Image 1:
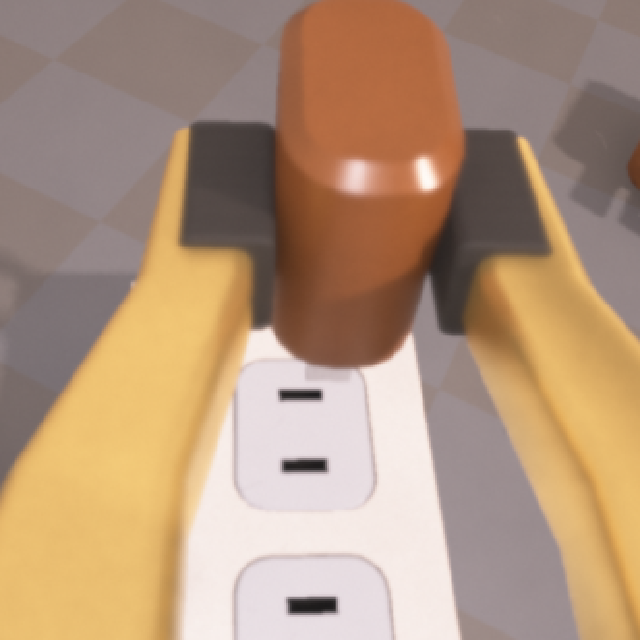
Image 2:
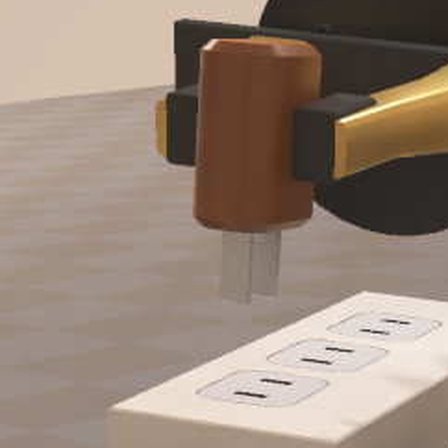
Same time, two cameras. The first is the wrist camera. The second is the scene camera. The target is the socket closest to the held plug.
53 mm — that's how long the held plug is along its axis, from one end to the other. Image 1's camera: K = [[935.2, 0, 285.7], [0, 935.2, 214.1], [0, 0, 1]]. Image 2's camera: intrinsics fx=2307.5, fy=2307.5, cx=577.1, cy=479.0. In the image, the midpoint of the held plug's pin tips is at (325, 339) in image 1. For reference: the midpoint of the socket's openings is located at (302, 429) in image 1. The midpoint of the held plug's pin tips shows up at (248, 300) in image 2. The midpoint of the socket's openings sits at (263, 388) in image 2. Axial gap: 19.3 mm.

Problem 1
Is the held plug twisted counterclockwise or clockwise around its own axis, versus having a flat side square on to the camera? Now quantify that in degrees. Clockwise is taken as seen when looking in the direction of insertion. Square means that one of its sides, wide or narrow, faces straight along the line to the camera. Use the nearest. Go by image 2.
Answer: Clockwise, 26°
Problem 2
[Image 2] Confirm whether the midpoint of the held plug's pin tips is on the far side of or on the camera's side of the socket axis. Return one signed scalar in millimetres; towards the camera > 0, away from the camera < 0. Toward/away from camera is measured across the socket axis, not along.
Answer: 2.4
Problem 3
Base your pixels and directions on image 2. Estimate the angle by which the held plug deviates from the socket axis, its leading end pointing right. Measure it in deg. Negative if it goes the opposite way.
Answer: -2
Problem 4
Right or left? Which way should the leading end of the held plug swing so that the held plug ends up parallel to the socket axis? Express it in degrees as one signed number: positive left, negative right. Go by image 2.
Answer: -2
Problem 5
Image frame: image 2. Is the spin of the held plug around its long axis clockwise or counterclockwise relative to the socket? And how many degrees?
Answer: Clockwise, 2°
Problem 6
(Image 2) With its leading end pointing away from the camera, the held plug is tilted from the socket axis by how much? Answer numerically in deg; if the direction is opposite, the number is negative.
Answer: -4
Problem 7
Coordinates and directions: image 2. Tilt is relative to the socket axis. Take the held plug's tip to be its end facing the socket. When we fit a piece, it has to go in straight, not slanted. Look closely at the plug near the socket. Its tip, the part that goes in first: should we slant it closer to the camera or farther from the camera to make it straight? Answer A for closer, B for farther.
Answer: B
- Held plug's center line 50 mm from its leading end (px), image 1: (368, 91)
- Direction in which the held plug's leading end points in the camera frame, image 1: [-0.06, 0.63, 0.77]
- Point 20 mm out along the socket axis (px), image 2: (266, 295)
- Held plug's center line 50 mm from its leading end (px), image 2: (262, 55)
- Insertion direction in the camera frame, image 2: [-0.07, 0.96, 0.28]
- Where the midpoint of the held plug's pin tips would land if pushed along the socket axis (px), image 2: (246, 390)
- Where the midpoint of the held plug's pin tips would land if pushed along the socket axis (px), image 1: (315, 409)
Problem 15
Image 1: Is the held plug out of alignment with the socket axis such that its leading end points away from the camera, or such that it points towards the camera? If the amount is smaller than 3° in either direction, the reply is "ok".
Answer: Away
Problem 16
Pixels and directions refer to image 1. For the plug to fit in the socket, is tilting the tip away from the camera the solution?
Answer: No
